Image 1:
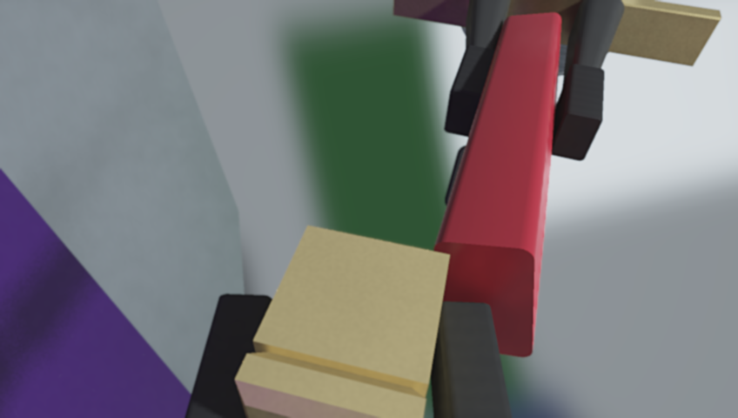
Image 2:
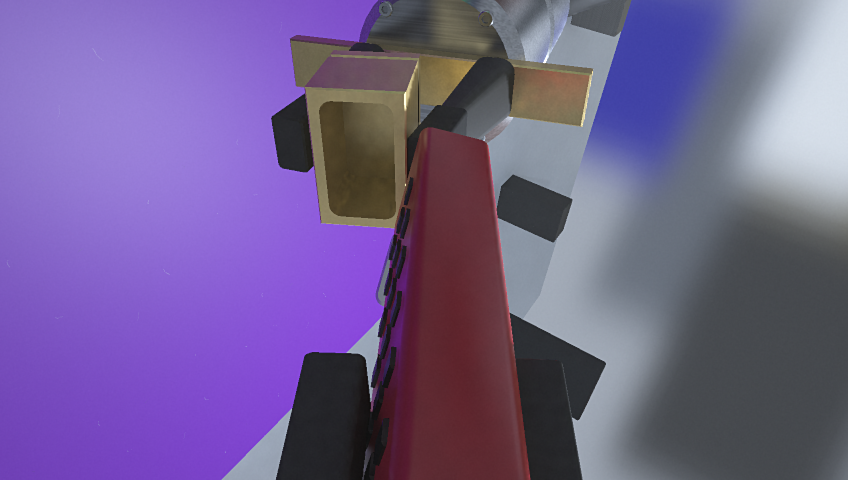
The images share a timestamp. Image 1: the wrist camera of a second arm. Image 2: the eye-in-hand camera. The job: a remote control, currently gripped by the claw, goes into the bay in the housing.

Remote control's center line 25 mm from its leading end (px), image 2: [438, 251]
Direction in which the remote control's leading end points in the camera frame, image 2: [0.04, -0.59, 0.81]
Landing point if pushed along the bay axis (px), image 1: [484, 318]

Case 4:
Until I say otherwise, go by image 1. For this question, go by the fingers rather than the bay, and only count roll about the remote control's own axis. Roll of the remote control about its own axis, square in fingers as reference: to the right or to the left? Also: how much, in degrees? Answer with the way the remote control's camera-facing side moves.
14 deg left
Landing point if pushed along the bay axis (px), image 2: [440, 183]

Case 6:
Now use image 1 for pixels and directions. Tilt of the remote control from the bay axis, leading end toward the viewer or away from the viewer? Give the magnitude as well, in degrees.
1 deg away

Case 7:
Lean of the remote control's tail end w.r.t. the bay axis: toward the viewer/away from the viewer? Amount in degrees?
1 deg toward
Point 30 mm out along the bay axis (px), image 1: [402, 202]
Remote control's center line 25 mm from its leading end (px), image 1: [503, 213]
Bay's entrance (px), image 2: [359, 163]

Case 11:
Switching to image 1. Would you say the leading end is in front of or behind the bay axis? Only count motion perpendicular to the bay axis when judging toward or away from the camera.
In front

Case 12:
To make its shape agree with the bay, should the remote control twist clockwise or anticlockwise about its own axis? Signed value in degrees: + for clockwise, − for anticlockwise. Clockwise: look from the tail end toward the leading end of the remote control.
-14

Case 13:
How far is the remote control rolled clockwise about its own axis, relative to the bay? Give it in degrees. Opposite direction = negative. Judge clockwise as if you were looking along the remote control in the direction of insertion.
14
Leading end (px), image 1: [485, 304]
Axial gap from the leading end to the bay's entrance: 3.0 mm
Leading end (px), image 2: [439, 189]
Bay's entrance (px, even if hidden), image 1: [372, 306]

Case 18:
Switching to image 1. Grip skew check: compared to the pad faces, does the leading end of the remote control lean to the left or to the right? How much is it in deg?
0 deg

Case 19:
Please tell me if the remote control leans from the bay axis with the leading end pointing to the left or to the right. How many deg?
4 deg left

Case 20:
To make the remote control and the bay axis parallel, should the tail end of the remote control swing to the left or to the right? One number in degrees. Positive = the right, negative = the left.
-4
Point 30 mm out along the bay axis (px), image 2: [329, 232]
